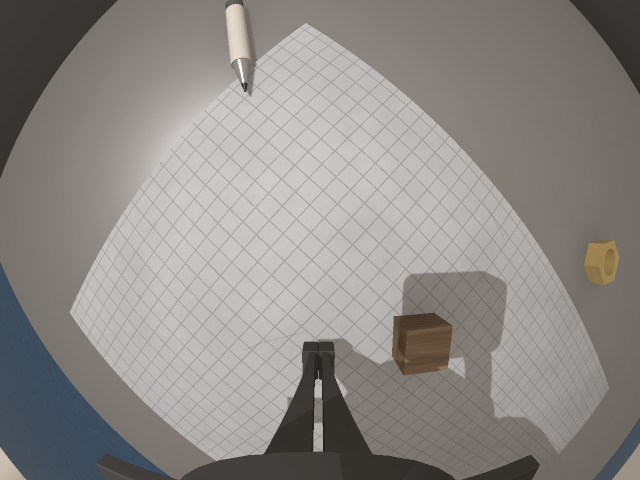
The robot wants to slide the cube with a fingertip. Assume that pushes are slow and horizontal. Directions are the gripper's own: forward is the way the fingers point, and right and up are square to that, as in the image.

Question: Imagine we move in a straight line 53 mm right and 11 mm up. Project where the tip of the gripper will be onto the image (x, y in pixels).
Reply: [408, 335]

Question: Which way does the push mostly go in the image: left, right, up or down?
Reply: right

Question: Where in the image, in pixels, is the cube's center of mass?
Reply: [420, 342]

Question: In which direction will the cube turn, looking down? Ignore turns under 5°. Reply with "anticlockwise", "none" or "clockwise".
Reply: clockwise
